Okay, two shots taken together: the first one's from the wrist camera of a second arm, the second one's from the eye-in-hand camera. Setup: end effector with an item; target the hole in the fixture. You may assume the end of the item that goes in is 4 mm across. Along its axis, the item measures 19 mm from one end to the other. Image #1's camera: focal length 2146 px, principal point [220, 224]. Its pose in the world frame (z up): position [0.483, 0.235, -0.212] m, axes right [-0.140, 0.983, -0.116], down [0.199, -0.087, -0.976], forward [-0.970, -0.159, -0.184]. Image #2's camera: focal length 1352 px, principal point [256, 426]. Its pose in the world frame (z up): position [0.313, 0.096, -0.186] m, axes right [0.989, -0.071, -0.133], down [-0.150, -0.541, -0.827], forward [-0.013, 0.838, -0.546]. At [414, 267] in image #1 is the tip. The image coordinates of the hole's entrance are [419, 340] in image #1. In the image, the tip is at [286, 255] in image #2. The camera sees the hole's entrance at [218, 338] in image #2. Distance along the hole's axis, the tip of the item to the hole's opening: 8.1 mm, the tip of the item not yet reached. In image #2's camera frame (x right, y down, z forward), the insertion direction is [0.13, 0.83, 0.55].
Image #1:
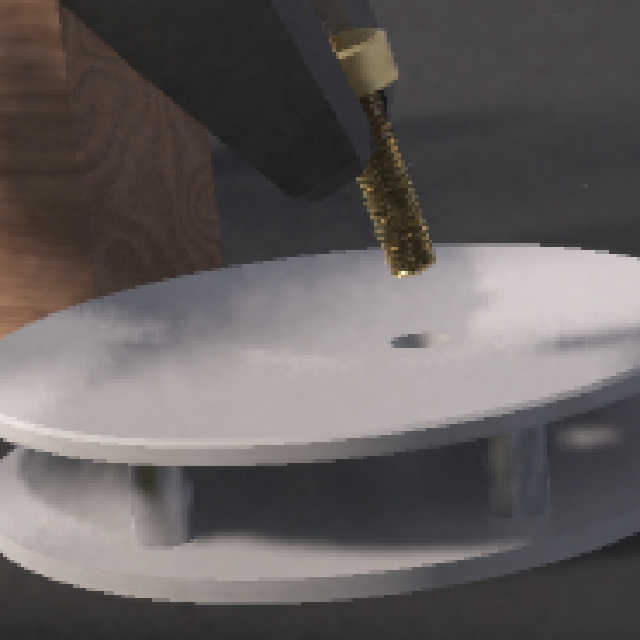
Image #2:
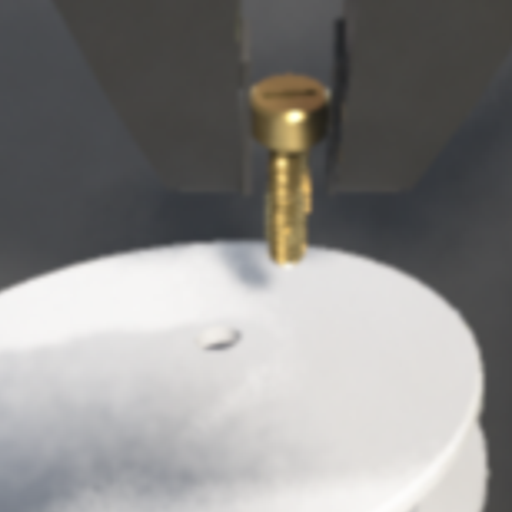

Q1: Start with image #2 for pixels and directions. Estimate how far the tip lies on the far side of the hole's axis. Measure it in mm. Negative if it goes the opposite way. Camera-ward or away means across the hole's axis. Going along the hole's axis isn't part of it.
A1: 0.8
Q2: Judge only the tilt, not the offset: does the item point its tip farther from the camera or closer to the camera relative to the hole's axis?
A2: farther
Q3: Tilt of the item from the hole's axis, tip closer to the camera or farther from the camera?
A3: farther
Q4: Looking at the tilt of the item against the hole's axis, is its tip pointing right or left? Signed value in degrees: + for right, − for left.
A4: -7
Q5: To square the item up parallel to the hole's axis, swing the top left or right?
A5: left
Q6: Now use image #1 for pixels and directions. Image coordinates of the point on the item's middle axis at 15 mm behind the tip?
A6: [353, 92]
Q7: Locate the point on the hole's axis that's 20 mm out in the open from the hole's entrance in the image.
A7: [395, 104]
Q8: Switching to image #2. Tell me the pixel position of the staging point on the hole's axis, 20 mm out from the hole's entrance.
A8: [187, 163]
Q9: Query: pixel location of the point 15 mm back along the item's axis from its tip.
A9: [289, 131]
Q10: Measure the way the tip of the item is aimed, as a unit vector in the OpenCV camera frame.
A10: [0.00, 0.71, 0.71]
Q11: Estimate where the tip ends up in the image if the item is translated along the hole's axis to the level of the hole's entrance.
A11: [295, 323]
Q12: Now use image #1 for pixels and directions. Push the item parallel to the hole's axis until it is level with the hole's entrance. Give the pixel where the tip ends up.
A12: [424, 366]
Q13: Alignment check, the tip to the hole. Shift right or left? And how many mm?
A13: left, 0.2 mm
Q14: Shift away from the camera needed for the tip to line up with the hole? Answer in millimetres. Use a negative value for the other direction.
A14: 8.4
